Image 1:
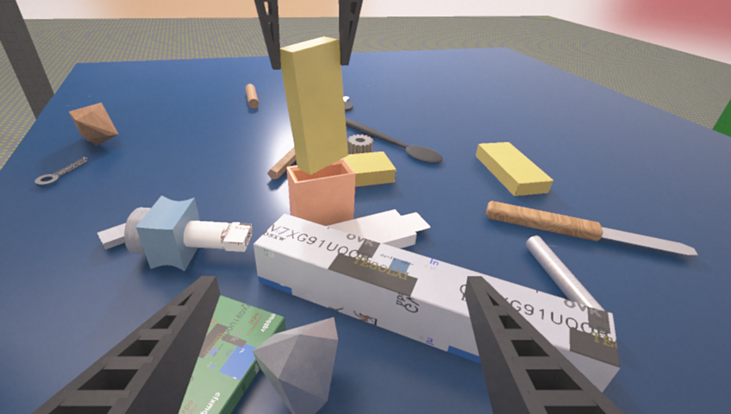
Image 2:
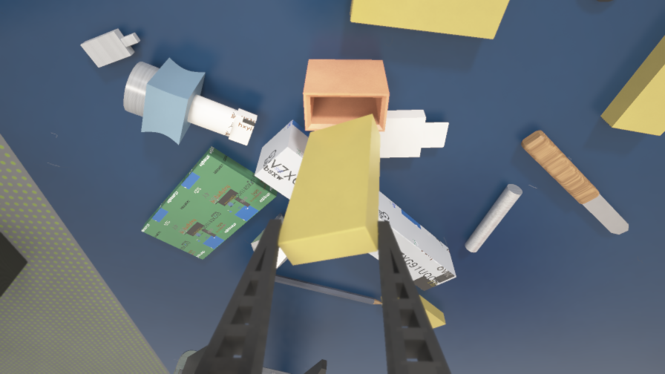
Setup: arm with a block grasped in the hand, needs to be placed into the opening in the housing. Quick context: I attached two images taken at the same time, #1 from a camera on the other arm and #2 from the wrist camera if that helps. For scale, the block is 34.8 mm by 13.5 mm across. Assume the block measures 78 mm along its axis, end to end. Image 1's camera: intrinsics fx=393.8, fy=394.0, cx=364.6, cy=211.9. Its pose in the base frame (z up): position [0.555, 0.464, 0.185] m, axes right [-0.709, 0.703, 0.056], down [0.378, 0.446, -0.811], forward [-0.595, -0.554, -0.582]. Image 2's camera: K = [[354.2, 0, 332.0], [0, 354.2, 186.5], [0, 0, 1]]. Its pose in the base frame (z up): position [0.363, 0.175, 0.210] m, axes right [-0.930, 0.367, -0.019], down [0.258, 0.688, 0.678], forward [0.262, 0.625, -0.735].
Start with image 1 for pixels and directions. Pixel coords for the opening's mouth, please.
(321,170)
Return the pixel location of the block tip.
(323,162)
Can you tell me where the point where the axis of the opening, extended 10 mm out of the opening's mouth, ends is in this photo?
(320,157)
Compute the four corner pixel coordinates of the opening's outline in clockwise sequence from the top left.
(292,168), (341,161), (349,171), (298,180)
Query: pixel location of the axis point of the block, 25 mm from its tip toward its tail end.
(319,129)
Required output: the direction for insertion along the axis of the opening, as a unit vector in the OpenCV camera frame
[-0.06, 0.81, 0.58]
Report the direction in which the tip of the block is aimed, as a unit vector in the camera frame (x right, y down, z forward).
[0.05, 0.81, 0.59]
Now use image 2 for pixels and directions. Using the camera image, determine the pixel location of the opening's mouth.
(345,113)
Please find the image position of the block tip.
(345,133)
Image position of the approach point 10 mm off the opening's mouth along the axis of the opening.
(345,123)
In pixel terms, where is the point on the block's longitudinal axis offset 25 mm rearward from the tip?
(340,161)
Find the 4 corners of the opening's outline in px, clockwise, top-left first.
(309,98), (382,99), (379,126), (311,125)
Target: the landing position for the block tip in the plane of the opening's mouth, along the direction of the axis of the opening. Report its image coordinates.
(345,123)
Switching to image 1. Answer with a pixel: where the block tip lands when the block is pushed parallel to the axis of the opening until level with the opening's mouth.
(323,174)
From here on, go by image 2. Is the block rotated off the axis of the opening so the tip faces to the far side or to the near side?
Far side
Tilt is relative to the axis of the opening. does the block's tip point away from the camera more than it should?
yes
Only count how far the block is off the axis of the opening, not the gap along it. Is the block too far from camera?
Yes
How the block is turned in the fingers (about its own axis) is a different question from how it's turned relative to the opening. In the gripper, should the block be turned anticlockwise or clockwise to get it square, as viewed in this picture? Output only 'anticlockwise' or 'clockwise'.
clockwise
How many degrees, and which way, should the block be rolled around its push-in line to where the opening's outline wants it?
22.6° clockwise.
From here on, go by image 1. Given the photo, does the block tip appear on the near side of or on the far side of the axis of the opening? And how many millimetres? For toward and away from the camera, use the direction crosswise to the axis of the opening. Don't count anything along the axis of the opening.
6 mm to the near side
